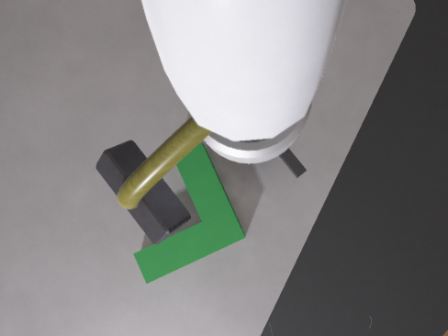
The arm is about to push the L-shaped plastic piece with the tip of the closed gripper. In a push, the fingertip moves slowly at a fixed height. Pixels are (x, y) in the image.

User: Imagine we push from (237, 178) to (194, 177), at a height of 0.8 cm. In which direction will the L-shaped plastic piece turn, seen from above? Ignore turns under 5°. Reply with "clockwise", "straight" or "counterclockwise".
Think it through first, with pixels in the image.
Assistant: In the image, it goes mostly left.
The center of mass is at (196, 218).
The push's line passes above the center of mass.
Pushing left, above the center of mass, turns it counterclockwise.
Answer: counterclockwise
